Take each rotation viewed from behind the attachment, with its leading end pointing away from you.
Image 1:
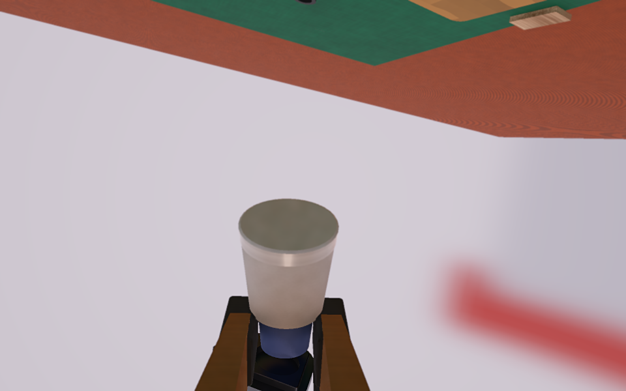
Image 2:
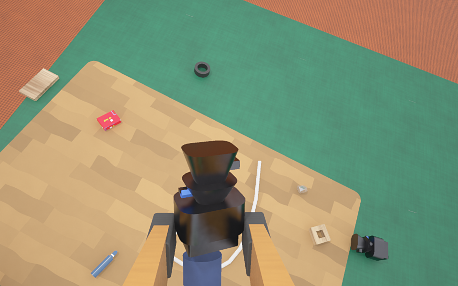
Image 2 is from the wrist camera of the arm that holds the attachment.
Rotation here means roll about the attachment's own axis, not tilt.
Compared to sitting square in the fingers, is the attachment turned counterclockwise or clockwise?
Counterclockwise
